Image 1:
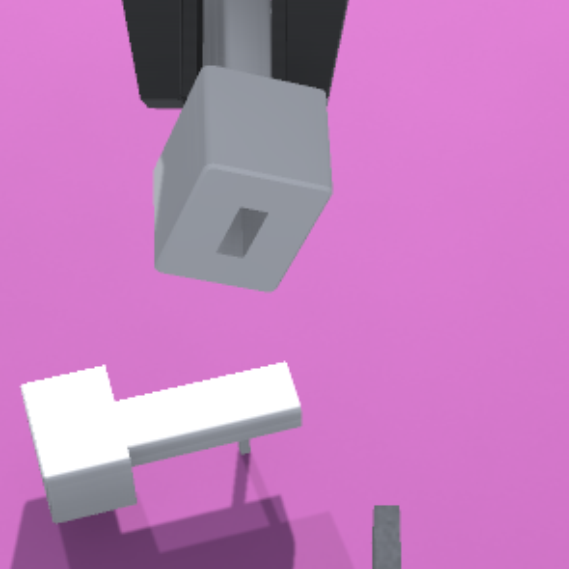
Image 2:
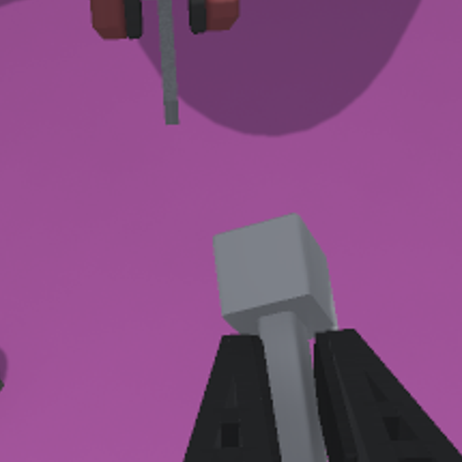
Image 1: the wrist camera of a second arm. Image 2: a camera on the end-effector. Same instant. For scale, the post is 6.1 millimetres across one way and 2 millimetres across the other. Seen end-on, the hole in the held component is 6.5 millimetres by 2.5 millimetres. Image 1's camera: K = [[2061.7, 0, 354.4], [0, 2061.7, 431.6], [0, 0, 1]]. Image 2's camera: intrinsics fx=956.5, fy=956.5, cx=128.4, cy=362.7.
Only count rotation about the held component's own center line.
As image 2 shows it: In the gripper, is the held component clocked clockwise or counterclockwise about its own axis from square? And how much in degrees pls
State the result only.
20 degrees counterclockwise
